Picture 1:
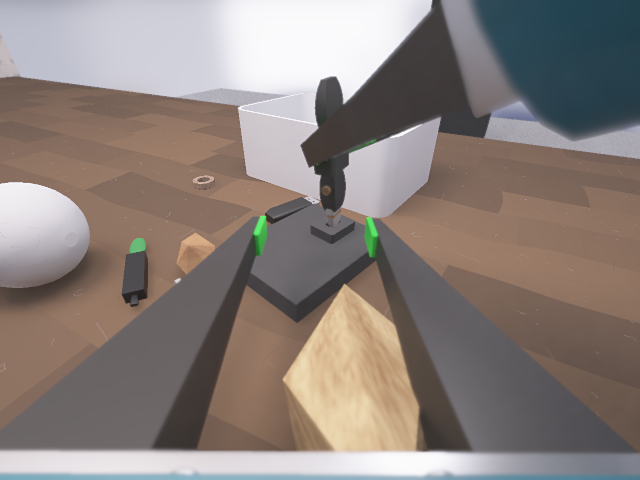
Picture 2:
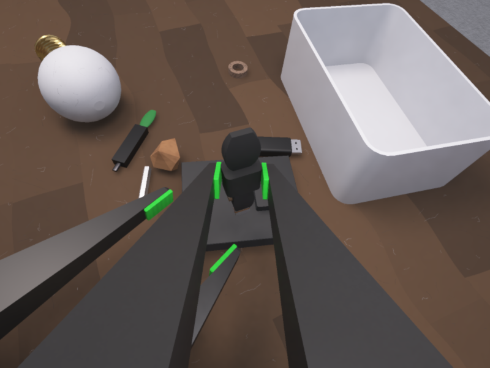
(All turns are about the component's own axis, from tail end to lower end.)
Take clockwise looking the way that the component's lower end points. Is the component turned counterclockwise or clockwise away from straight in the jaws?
counterclockwise

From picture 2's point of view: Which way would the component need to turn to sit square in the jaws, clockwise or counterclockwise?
clockwise

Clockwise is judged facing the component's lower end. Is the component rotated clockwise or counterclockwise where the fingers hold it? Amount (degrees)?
clockwise, 21 degrees
